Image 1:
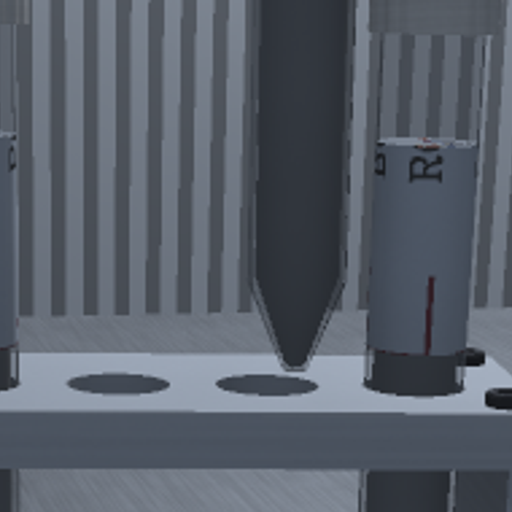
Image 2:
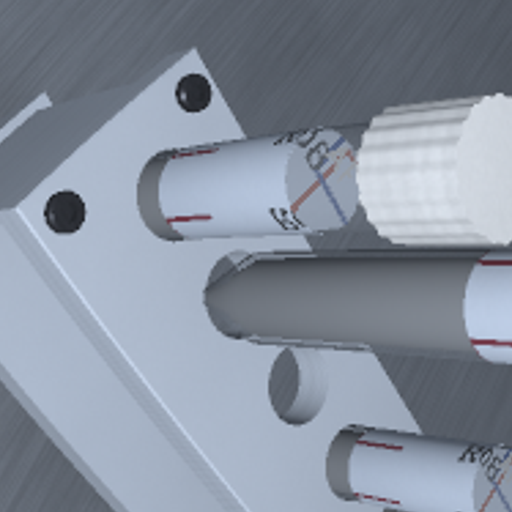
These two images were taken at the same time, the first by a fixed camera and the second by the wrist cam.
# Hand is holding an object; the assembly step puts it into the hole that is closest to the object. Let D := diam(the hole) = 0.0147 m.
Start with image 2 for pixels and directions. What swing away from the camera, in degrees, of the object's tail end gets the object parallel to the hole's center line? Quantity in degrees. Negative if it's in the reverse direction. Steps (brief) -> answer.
If it were straight, the object would be seen about 38° from end-on
It's seen about 39° from end-on
Its tail end leans 39 - 38 = 1° away from the camera, so its leading end points towards the camera
=> -1
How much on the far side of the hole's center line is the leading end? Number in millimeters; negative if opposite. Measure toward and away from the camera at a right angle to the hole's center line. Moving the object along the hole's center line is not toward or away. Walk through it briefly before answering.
Image 2: leading end at (210, 296), hole at (239, 294)
Image 1: leading end at (294, 369), hole at (266, 385)
Let g be the gap along the axis, d the offset away from image 2's camera, and s the offset downward in image 2
s ≈ 0.4 mm
In image 2 it looks -4.7 mm out along the axis: 0.64 g + 0.77 d = -4.7
In image 1 it looks 2.3 mm out along the axis: 0.98 g - 0.16 d + 0.12 s = 2.3
Solving: g = 1.1 mm, d = -7.1 mm
=> -7.1
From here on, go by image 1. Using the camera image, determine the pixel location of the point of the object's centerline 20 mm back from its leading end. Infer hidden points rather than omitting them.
(298, 229)
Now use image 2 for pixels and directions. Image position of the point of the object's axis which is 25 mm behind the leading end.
(319, 299)
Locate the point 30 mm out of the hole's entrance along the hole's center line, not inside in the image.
(370, 298)
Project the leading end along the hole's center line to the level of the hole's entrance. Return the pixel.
(206, 296)
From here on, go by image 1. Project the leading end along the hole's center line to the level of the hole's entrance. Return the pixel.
(294, 377)
